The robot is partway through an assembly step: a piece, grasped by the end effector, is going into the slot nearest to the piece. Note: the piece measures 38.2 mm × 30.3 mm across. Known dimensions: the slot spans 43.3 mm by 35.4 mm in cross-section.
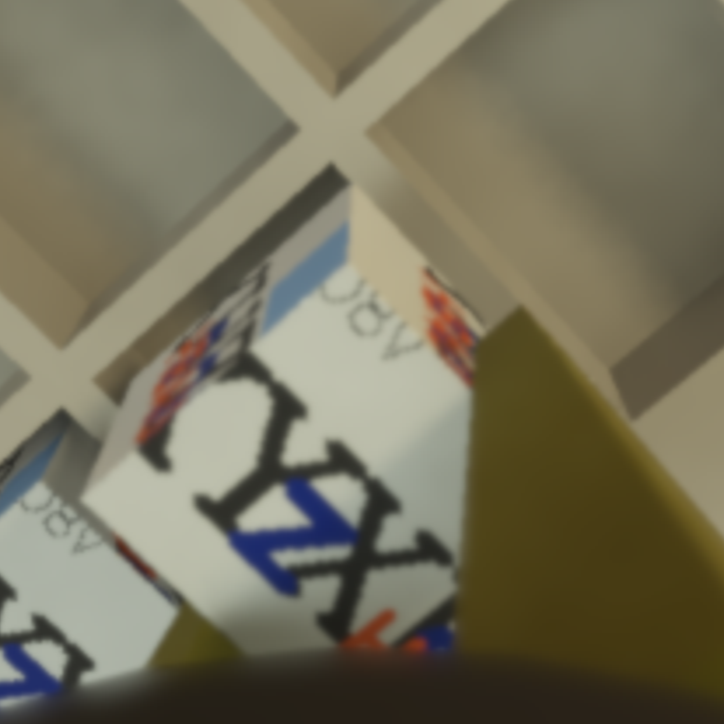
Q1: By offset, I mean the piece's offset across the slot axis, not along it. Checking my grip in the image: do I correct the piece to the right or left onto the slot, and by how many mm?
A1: Left, 2 mm
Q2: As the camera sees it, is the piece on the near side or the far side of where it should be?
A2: the near side
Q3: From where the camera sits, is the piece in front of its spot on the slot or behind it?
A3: in front
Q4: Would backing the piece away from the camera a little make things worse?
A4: No
